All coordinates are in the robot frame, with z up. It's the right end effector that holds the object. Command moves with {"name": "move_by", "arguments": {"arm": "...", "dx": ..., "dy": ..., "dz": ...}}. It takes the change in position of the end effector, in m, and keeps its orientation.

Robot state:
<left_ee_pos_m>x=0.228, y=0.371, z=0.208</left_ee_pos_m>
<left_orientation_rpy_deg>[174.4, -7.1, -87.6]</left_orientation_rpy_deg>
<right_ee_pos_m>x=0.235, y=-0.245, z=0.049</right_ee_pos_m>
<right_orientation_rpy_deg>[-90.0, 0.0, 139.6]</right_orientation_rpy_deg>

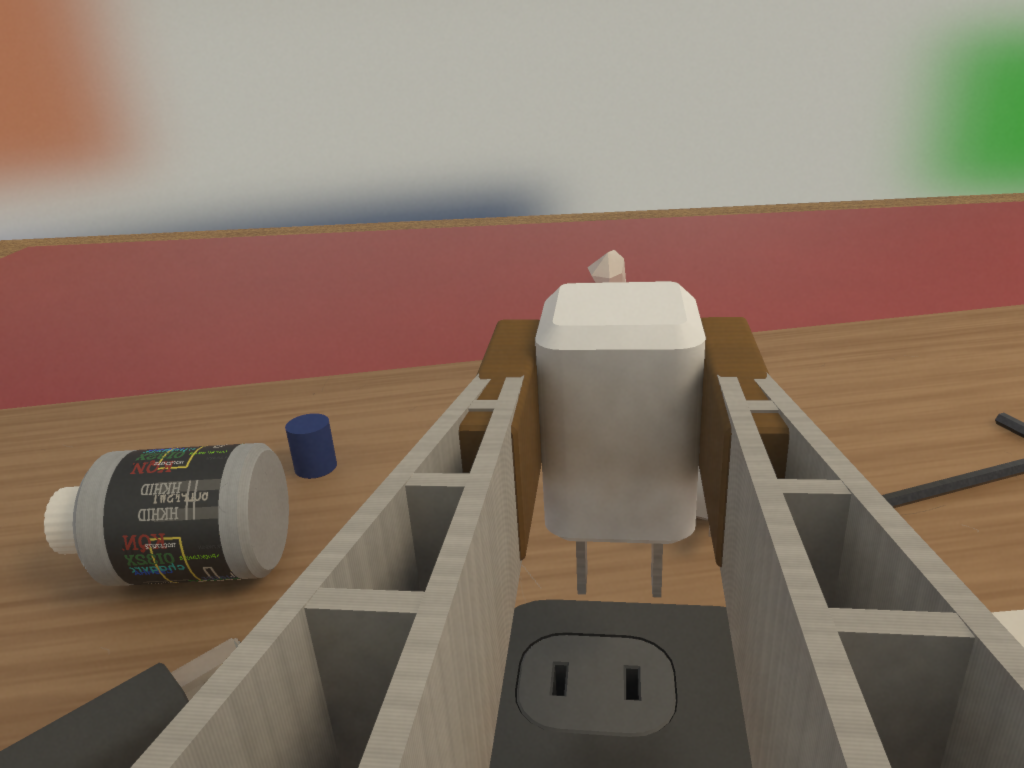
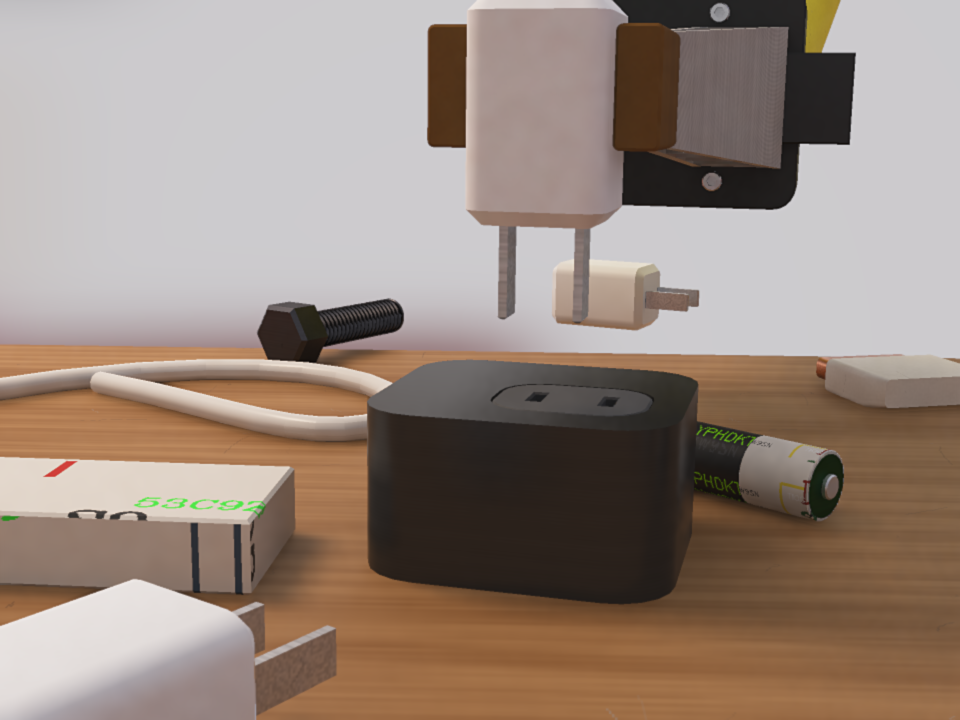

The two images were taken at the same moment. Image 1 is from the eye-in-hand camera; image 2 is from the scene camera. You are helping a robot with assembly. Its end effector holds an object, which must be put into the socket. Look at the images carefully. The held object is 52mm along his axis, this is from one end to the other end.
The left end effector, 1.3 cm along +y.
{"name": "move_by", "arguments": {"arm": "left", "dx": 0.000, "dy": 0.013, "dz": 0.000}}
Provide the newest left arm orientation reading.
[174.4, -7.1, -87.6]
